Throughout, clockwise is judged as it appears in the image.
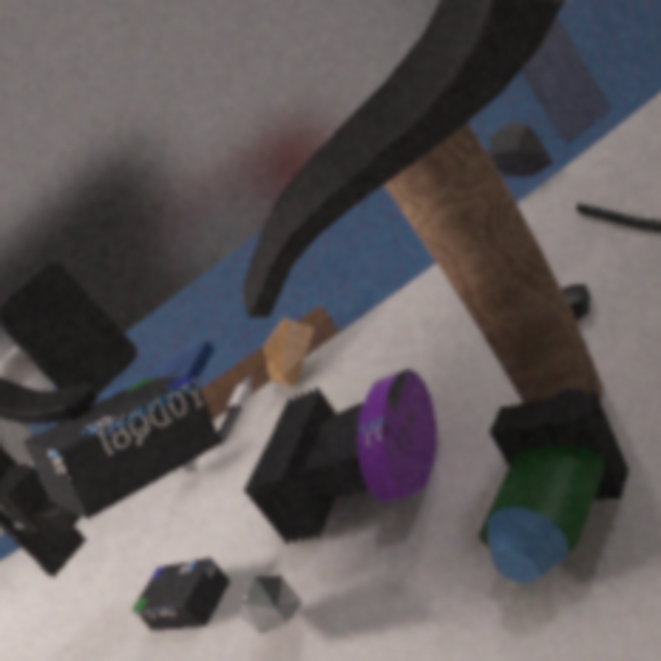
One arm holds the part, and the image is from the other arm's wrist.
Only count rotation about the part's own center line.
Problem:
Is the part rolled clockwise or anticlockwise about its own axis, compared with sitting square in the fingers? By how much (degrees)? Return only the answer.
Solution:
17 degrees clockwise
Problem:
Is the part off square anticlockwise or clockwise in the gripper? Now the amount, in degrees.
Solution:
17 degrees clockwise
